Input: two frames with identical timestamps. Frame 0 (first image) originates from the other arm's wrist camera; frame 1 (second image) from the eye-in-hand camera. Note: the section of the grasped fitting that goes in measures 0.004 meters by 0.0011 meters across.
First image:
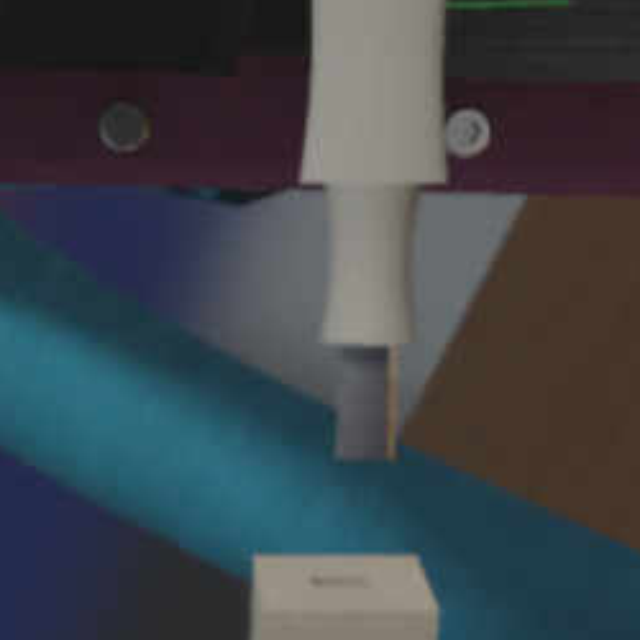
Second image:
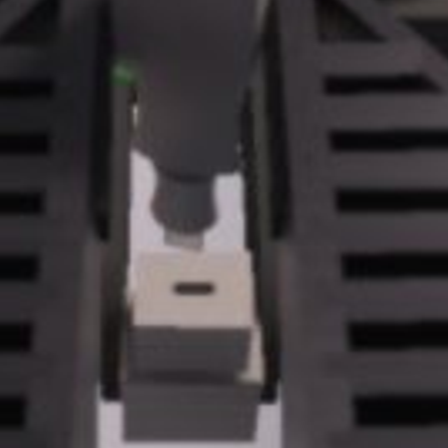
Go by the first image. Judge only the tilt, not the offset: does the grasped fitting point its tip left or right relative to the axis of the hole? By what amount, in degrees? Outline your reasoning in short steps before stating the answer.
Tip at [364, 458]
30 mm back along its center line: [378, 12]
If it were straight, that would be at [391, 10]
The difference has a component of 12.7 px left
At about 15.69 px/mm, that's 12.7 / 15.69 = 0.8 mm
Its rear end leans asin(0.8 / 30) = 2° that way, so its tip points right
=> 2 degrees right
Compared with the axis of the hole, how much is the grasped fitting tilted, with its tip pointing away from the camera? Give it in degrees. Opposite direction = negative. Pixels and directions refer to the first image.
-10
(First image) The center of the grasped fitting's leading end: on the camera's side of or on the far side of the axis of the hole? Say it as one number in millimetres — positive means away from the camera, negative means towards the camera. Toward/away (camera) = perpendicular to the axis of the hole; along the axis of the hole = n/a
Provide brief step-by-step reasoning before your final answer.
The first image: tip at [364, 458], hole at [342, 581]
The second image: tip at [183, 244], hole at [193, 288]
Let g be the gap along the axis, d the offset away from the first image's camera, and s the offset to the right in the first image
s ≈ 1.1 mm
In the first image it looks 8.7 mm out along the axis: 0.91 g + 0.42 d = 8.7
In the second image it looks 4.3 mm out along the axis: 0.54 g - 0.83 d + 0.1 s = 4.3
Solving: g = 9.1 mm, d = 0.9 mm
=> 0.9
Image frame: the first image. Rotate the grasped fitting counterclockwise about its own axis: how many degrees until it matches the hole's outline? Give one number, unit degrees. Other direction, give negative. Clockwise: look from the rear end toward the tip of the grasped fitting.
15
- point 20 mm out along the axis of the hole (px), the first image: [357, 310]
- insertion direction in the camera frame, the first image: [0.00, 0.93, 0.37]
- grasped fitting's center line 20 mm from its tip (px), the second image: [186, 149]
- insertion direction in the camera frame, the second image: [0.07, 0.63, 0.77]
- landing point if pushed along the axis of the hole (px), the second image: [182, 294]
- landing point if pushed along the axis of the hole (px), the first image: [357, 576]
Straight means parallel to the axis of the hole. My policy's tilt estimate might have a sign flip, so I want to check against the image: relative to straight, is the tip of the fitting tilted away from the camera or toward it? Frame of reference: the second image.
The tip is tilted away from the camera.
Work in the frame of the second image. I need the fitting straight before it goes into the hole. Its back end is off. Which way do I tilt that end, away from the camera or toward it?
Away from the camera.
